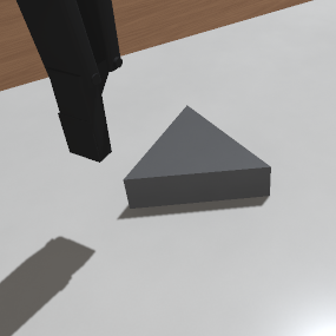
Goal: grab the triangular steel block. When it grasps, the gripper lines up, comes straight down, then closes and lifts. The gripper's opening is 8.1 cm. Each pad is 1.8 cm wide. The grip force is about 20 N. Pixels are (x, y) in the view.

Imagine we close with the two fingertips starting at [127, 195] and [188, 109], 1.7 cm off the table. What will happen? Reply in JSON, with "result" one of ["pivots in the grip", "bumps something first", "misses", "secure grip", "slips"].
{"result": "secure grip"}
